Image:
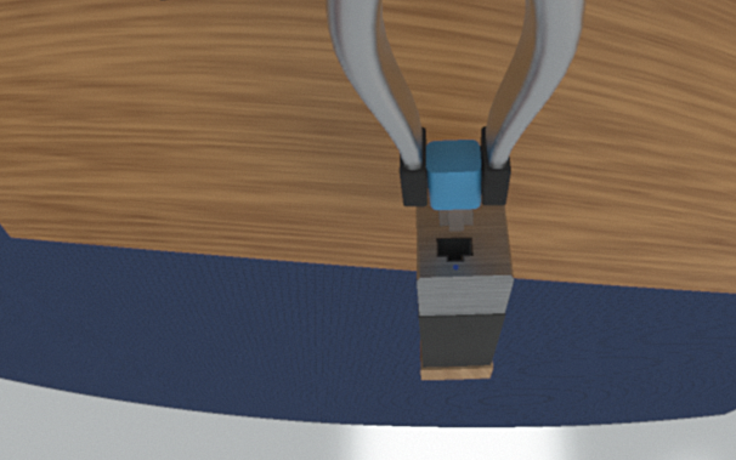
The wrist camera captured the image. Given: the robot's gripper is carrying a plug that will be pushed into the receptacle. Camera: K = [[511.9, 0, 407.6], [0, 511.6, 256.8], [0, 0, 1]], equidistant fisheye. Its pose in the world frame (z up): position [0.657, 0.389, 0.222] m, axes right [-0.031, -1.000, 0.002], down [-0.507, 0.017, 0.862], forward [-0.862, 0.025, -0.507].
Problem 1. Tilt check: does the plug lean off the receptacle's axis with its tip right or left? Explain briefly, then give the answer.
Tip at [456, 217]
30 mm back along its center line: [453, 167]
If it were straight, that would be at [458, 161]
The difference has a component of 4.4 px left
At about 3.29 px/mm, that's 4.4 / 3.29 = 1.3 mm
Its back end leans asin(1.3 / 30) = 2° that way, so its tip points right
Answer: right
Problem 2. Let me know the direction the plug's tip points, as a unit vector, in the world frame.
[-0.99, -0.07, -0.07]
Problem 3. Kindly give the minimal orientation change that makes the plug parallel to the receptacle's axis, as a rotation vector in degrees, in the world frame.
[0, 4, -3]
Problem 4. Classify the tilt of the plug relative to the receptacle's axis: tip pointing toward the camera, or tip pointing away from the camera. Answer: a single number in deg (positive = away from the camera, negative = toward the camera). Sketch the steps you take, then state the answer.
If it were straight, the plug would be seen about 35° from end-on
It's seen about 31° from end-on
Its back end leans 35 - 31 = 4° toward the camera, so its tip points away from the camera
Answer: 4
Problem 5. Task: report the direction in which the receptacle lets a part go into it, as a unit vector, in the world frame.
[-1.00, -0.02, 0.00]
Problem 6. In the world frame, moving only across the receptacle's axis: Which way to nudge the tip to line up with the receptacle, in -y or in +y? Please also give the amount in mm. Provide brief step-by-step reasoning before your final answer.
Move right ≈ -0.1 mm, along [0.02, -1.00, 0.09]
Move away from the camera ≈ -6.9 mm, along [0.00, -0.09, -1.00]
y: -0.1 × -1.0 + -6.9 × -0.09 = 0.7 mm
Answer: +y, 0.7 mm
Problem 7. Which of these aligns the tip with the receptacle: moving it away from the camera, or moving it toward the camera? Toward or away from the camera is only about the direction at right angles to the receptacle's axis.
toward
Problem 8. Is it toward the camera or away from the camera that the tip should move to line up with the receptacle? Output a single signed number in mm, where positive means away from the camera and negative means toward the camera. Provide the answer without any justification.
-6.9
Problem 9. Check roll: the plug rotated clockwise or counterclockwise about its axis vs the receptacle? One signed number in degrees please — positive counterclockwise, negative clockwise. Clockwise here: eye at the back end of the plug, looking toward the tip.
-2
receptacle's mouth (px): [454, 247]
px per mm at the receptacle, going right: 2.8
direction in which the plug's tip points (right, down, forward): [0.10, 0.44, 0.89]
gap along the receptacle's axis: 8.6 mm
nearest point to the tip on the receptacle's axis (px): [455, 234]
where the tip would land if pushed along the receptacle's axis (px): [455, 231]
